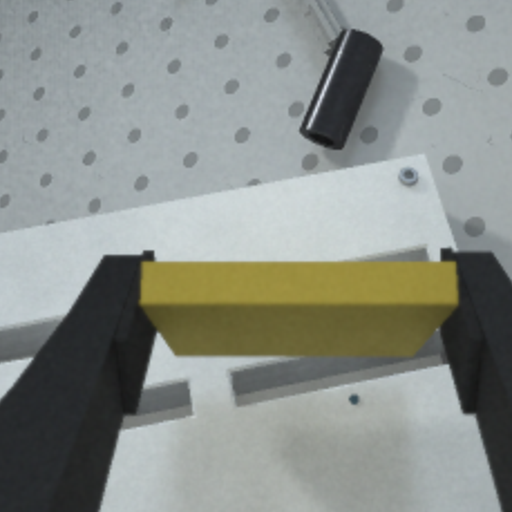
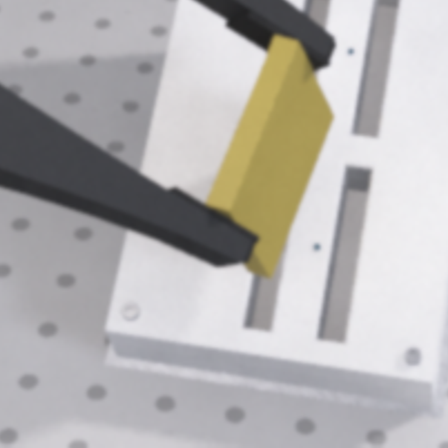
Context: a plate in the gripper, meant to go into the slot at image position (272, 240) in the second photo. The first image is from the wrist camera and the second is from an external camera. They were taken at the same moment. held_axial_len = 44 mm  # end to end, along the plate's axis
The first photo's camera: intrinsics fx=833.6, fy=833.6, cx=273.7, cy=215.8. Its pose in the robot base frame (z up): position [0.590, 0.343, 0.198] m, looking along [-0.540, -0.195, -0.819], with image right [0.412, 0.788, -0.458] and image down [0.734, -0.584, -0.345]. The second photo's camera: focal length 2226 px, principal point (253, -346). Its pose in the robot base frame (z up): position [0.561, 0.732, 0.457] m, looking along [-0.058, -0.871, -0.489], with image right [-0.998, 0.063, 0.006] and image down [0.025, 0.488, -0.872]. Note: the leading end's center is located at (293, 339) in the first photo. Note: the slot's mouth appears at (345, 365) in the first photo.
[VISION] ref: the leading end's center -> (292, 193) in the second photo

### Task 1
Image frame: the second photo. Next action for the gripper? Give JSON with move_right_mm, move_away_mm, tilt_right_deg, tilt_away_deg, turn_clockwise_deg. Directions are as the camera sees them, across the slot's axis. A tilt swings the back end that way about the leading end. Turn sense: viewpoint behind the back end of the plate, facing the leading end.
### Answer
{"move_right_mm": -7.4, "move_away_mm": -7.7, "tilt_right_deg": 9, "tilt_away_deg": -3, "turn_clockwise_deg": -11}
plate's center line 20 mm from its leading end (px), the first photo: (295, 317)
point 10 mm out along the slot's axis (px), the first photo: (348, 349)
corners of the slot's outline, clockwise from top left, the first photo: (229, 371), (451, 326), (462, 360), (235, 406)
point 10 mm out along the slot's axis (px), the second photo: (269, 226)
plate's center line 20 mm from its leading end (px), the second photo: (274, 161)
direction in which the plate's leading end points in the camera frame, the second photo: [0.24, 0.59, 0.77]
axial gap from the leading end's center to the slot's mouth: 9.6 mm
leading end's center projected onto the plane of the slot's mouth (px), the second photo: (294, 207)
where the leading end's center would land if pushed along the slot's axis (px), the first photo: (294, 355)
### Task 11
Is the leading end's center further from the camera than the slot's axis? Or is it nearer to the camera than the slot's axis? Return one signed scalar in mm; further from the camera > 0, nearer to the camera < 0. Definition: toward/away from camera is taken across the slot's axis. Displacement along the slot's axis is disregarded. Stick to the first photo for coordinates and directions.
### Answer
1.6
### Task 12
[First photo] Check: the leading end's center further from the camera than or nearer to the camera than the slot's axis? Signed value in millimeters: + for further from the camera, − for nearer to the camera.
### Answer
1.6
